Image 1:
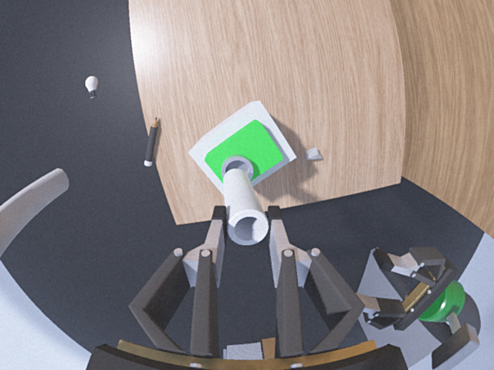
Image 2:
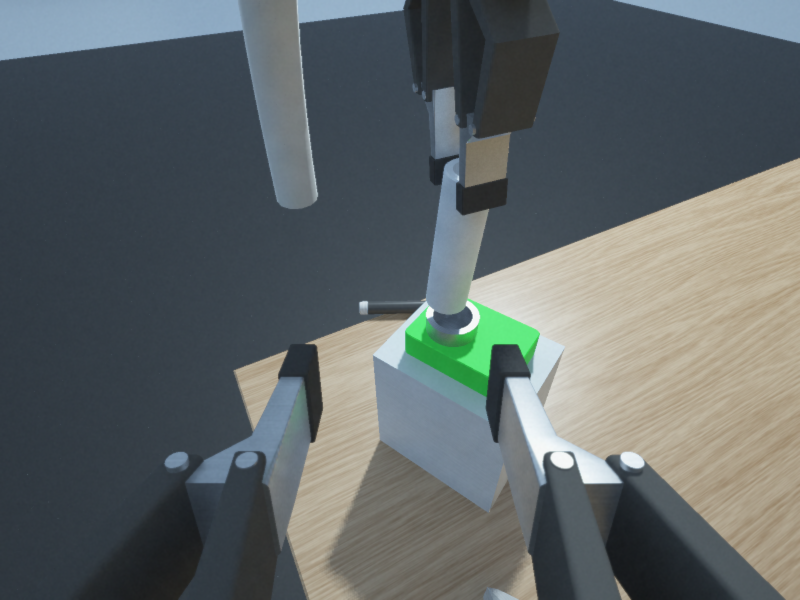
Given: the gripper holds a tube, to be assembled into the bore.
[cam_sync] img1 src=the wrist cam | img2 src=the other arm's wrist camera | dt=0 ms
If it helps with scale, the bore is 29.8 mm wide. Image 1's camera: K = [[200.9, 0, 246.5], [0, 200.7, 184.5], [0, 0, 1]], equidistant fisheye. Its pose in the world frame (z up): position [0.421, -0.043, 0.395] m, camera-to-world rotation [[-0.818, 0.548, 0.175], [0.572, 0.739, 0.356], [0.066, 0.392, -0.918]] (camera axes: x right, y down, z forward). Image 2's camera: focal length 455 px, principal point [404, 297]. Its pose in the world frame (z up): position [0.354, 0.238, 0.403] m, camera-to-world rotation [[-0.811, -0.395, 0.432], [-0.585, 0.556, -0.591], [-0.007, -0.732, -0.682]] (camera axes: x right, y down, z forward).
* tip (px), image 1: [235, 180]
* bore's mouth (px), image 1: [237, 171]
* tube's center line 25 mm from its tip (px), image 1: [237, 188]
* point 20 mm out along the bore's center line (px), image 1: [237, 177]
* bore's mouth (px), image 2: [452, 315]
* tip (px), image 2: [446, 299]
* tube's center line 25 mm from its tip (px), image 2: [451, 273]
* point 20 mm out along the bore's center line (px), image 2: [454, 295]
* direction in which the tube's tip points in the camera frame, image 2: [-0.07, 0.70, 0.71]
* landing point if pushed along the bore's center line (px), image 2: [445, 314]
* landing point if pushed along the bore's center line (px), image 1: [235, 176]
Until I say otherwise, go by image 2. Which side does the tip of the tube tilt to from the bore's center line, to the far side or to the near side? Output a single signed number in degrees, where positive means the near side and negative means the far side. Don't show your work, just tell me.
-2.2
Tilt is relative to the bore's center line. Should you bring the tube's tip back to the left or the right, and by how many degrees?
The right, 4.5°
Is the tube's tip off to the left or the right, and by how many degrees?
The left, 4.5°
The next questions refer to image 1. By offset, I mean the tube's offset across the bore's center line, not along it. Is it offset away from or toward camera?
Away
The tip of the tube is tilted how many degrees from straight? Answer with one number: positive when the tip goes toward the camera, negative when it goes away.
-2.9°
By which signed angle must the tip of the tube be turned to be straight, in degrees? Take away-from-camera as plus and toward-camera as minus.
-2.9°
